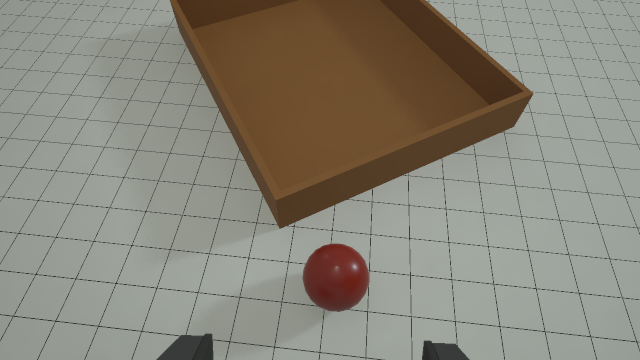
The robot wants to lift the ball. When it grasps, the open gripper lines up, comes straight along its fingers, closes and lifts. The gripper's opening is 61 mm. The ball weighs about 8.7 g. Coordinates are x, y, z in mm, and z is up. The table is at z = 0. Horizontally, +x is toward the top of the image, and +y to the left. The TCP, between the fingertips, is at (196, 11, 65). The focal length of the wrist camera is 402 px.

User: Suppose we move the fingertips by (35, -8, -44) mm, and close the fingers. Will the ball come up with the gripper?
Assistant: No.

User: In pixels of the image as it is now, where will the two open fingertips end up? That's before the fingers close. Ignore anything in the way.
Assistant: (265, 287) and (406, 291)

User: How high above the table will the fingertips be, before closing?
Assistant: 22 mm

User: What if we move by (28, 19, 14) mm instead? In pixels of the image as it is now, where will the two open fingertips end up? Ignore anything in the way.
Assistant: (157, 241) and (357, 247)
